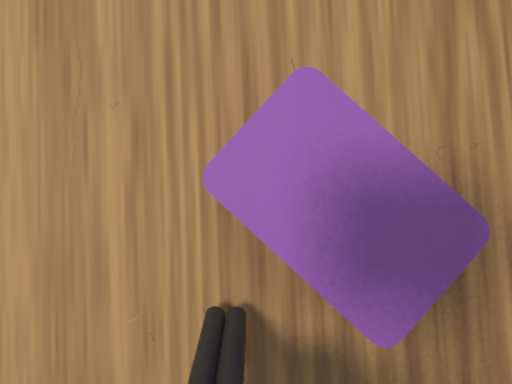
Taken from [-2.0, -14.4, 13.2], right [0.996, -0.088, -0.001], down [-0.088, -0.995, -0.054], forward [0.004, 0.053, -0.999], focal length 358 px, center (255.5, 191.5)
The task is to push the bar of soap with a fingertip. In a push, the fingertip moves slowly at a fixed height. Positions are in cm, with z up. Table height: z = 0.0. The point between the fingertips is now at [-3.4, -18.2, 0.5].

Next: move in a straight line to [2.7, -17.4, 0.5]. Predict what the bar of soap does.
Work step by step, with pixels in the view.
The push goes from [226, 322] to [395, 284].
In the view, it goes mostly right.
The center of mass is at [337, 204]. Projected to the push's height, it's at [332, 205].
The push's line passes below the center of mass.
Pushing right, below the center of mass, turns it counterclockwise.
Answer: It slides, and turns counterclockwise by about 30° (seen from above).

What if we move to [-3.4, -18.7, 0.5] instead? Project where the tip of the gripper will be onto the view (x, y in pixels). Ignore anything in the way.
[227, 337]

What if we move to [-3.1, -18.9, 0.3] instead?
[237, 340]
